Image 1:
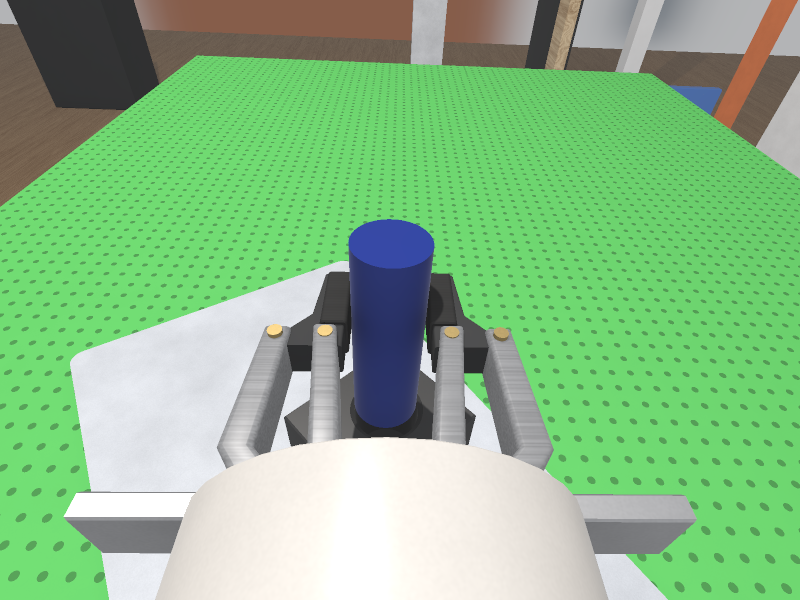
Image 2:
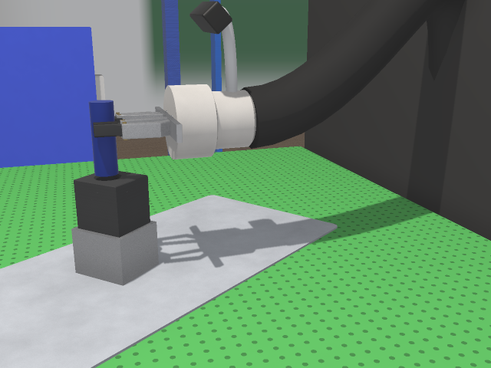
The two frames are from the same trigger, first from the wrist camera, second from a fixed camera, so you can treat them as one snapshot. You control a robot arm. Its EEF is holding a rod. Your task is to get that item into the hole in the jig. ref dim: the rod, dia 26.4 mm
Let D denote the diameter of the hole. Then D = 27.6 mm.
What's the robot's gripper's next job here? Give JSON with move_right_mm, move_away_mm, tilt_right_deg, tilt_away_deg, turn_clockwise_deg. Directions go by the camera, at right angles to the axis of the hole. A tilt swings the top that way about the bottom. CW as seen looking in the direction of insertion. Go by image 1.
{"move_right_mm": 0.6, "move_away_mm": -1.0, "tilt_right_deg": -1, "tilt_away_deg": 0, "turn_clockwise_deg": 0}
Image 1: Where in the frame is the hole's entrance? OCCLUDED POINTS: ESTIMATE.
x=386, y=408
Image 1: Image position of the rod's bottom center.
x=385, y=400
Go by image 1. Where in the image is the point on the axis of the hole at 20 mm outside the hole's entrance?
x=387, y=379
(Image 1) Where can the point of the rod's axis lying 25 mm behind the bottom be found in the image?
x=386, y=362
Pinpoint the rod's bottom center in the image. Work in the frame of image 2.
x=106, y=173
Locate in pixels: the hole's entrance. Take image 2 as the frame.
x=107, y=177
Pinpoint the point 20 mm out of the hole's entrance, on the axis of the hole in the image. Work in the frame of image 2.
x=106, y=159
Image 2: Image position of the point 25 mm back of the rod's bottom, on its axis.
x=105, y=152
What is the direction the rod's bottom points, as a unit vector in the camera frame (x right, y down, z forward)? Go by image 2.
[0.01, 0.96, 0.27]
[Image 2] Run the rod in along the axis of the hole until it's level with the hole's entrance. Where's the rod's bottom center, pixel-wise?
x=106, y=177
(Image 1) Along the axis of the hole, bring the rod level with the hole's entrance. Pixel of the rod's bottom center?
x=385, y=406
